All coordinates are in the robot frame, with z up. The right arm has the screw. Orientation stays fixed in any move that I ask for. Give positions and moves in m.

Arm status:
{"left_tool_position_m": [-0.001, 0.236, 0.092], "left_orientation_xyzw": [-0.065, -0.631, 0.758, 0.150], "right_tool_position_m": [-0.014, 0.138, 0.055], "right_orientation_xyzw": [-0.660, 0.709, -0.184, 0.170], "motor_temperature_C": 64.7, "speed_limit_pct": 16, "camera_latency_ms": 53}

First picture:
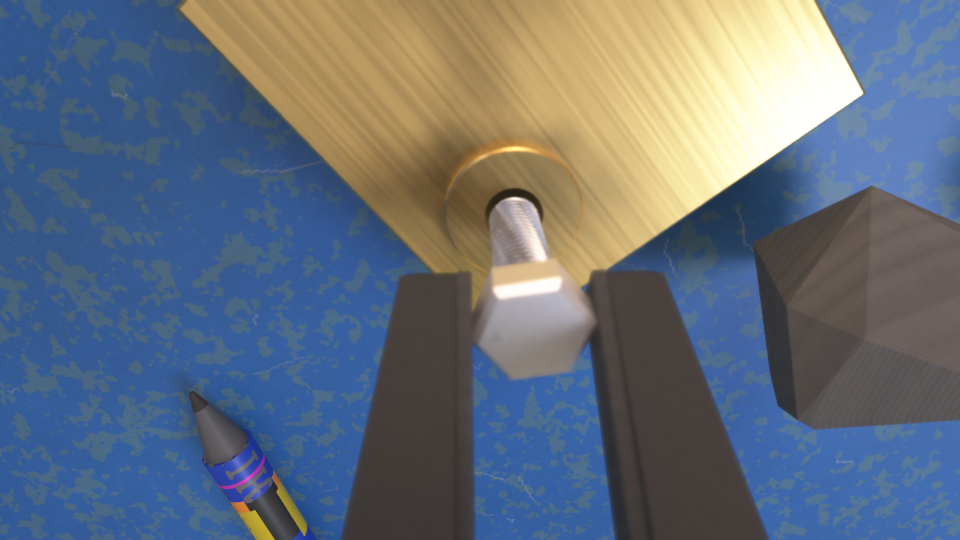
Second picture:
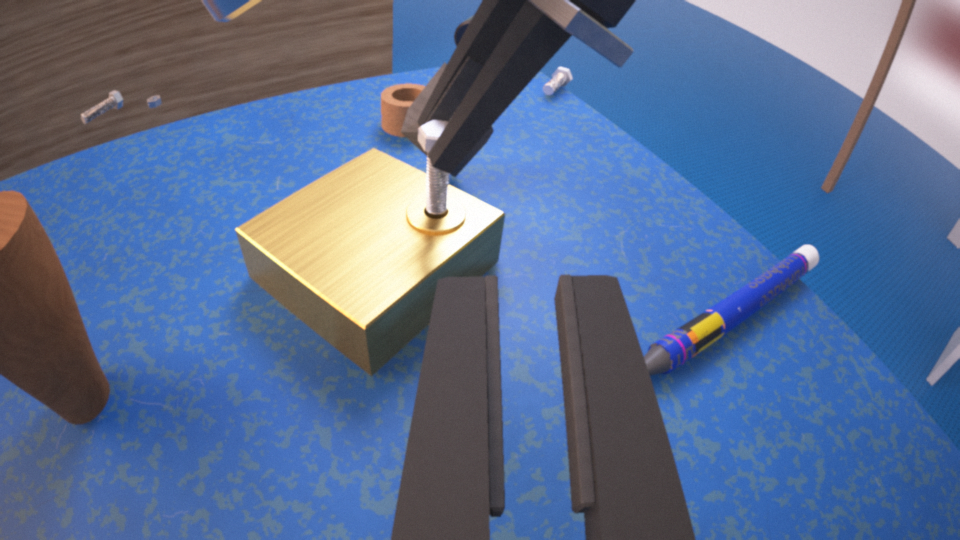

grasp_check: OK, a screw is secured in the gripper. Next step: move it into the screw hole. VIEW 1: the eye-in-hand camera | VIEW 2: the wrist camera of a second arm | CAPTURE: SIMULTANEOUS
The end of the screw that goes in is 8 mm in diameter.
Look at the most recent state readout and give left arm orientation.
[-0.065, -0.631, 0.758, 0.150]
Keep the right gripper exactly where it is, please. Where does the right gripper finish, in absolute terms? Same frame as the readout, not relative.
[-0.014, 0.138, 0.055]
